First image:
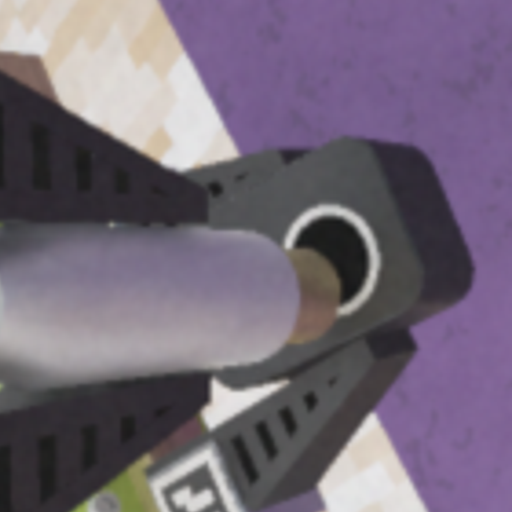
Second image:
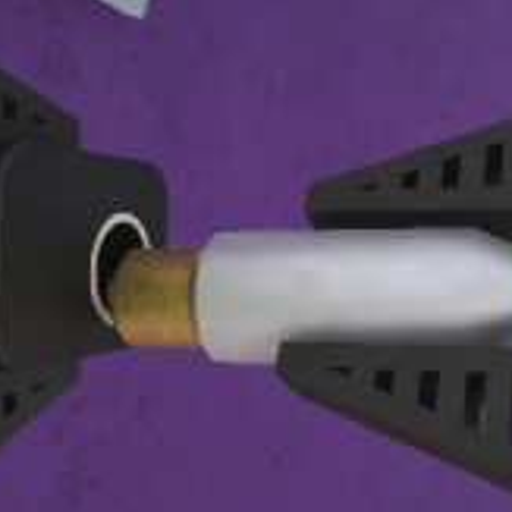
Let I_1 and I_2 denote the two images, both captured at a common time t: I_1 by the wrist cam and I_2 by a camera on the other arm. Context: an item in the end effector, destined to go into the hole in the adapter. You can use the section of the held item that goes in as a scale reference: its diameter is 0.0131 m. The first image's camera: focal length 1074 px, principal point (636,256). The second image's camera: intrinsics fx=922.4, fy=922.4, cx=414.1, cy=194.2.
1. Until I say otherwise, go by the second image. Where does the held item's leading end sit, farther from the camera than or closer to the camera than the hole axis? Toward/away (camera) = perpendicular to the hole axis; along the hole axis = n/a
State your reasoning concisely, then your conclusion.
The second image: leading end at (125,296), hole at (122,269)
The first image: leading end at (308,295), hole at (329,261)
Let g be the gap along the axis, d the offset away from the second image's camera, and s the offset downward in the second image
s ≈ 3.7 mm
In the second image it looks 0.6 mm out along the axis: 0.86 g + 0.51 d - 0.01 s = 0.6
In the first image it looks 3.2 mm out along the axis: 0.56 g - 0.78 d - 0.26 s = 3.2
Solving: g = 2.7 mm, d = -3.4 mm
Answer: Closer
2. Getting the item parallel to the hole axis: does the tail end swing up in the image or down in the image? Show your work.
Leading end at (125,296)
50 mm back along its center line: (496,295)
If it were straight, that would be at (495,309)
The difference has a component of 14.3 px up in the image
At about 8.19 px/mm, that's 14.3 / 8.19 = 1.7 mm
Its tail end leans asin(1.7 / 50) = 2° that way, so its leading end points down in the image
Answer: Down
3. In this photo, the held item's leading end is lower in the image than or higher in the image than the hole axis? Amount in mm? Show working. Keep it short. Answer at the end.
Leading end at (125,296), hole at (122,269)
Gap along the axis ≈ 2.7 mm
Pushed straight in, it lands at (107,296)
Its miss has a component of 27.3 px down in the image
Scale that way ≈ 7.34 px/mm
Offset = 27.3 / 7.34 = 3.7 mm
Answer: 3.7 mm lower
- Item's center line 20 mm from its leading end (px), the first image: (210,298)
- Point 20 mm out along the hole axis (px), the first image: (235,266)
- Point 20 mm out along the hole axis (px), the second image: (256,273)
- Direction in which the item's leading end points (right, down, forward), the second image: [-0.98, 0.03, 0.20]
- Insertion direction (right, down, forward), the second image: [-0.97, -0.01, 0.22]
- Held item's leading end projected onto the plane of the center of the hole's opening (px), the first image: (319,294)
